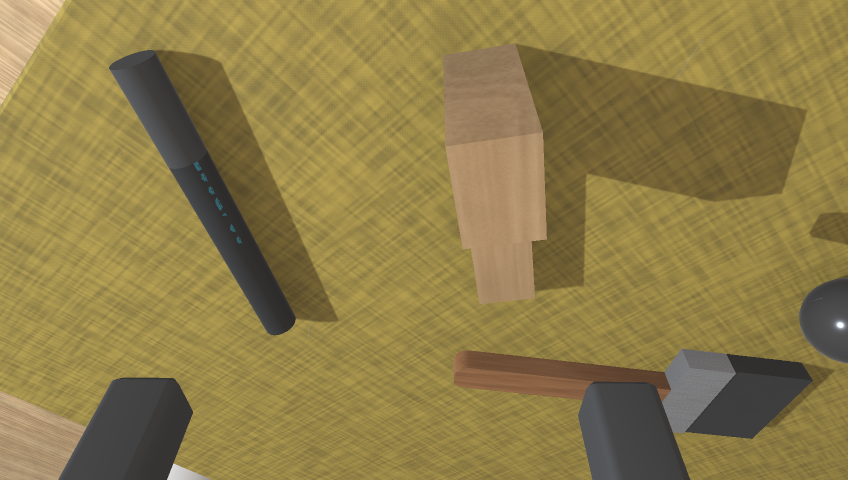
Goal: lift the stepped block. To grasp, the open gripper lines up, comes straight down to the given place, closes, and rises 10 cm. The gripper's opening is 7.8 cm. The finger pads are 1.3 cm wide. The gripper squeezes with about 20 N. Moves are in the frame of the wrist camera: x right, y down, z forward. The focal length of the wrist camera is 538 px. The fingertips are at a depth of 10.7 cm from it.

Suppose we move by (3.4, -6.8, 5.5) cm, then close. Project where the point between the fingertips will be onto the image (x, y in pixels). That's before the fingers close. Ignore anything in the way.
(510, 116)

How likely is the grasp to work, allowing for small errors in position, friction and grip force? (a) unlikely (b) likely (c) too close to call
b
